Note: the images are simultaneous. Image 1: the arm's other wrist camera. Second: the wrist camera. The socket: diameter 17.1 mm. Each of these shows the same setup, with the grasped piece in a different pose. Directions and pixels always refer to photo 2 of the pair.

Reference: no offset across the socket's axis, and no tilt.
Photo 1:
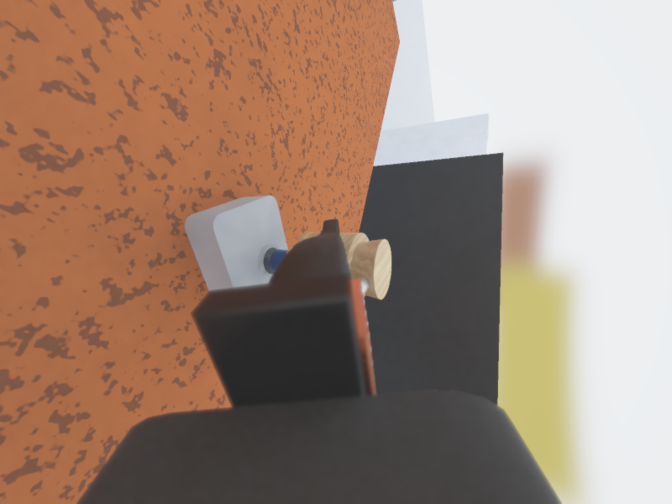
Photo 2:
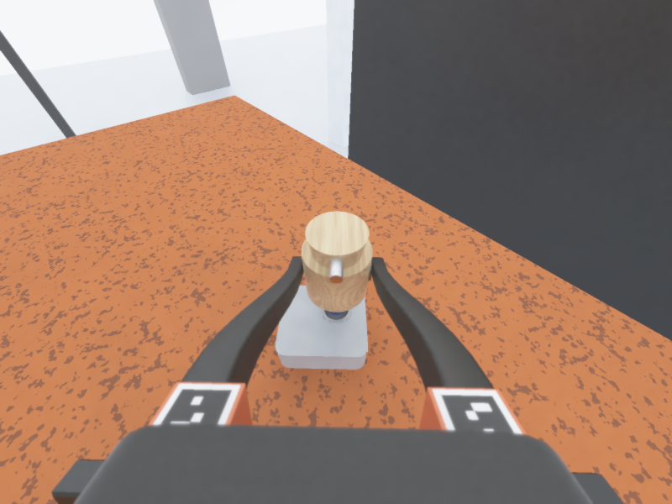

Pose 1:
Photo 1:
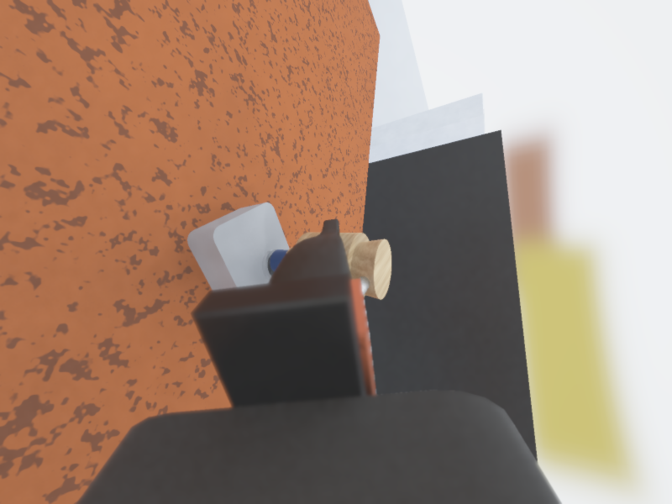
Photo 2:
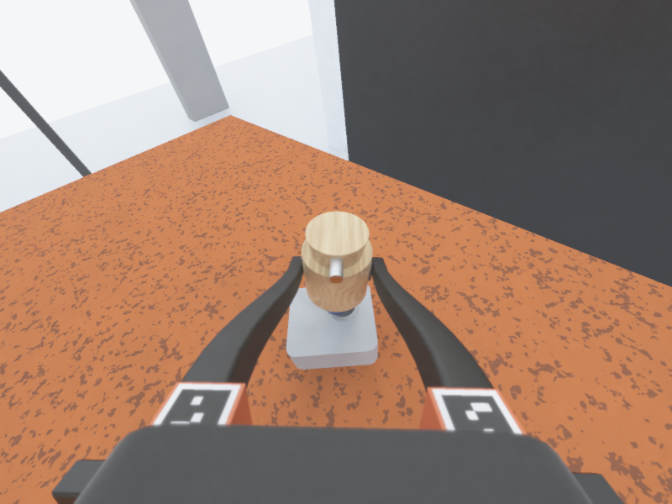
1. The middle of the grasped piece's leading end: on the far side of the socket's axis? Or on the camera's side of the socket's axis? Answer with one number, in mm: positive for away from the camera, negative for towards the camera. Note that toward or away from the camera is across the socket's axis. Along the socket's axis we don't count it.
-1.3

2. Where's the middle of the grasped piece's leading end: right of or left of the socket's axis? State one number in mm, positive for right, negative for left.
-4.3

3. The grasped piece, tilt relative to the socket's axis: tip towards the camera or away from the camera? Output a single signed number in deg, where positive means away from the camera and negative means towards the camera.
2

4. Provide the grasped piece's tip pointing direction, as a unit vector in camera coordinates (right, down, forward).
[0.00, 0.66, 0.75]
